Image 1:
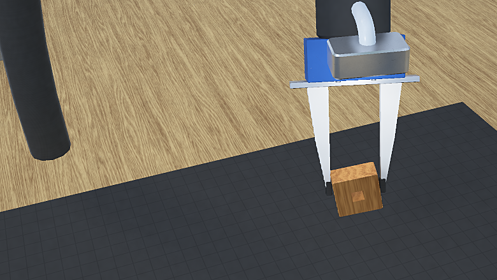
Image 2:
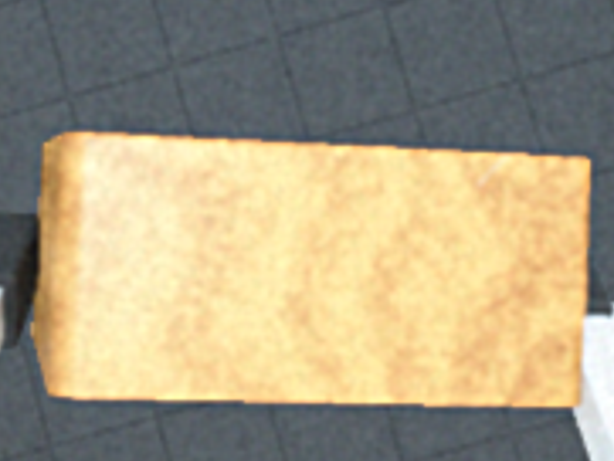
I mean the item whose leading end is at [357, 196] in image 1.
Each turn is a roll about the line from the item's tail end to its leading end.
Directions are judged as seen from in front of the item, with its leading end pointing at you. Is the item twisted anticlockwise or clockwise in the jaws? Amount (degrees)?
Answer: anticlockwise, 11 degrees
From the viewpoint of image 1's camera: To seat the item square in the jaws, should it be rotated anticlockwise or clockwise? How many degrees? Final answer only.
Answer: clockwise, 11 degrees
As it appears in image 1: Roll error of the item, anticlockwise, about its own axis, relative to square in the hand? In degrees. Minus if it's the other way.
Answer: 11
